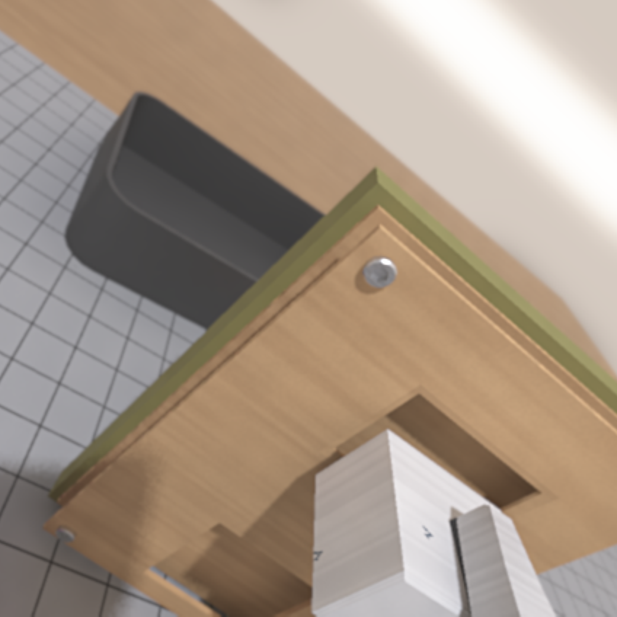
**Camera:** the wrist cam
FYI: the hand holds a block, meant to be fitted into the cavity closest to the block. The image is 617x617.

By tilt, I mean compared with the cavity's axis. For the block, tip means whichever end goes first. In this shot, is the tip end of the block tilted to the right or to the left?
It's tilted to the left.

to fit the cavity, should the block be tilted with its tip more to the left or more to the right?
right

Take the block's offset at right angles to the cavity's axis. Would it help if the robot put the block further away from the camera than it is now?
No

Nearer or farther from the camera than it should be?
farther

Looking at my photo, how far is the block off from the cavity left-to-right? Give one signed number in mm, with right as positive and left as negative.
-6.0 mm

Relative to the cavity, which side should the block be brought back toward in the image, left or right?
Right

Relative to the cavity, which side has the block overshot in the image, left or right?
Left

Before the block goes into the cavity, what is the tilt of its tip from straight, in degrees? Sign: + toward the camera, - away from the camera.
+2°

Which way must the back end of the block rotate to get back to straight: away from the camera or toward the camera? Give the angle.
Toward the camera, 2°

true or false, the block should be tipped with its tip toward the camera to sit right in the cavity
false
